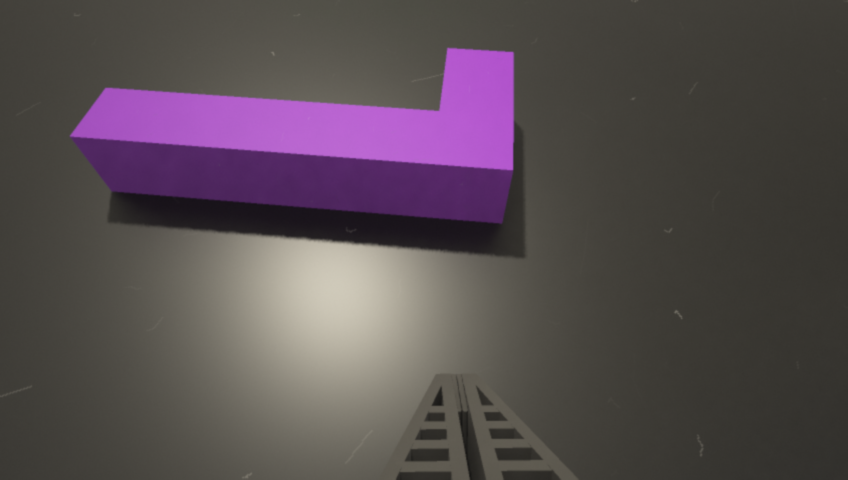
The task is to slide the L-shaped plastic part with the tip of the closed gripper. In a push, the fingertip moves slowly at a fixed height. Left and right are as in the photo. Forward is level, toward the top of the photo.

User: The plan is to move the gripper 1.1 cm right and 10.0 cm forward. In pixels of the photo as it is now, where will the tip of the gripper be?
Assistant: (473, 155)

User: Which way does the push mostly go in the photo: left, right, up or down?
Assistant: up

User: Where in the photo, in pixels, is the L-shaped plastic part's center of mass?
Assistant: (340, 145)

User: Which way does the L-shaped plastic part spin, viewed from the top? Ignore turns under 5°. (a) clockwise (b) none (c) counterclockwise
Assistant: c
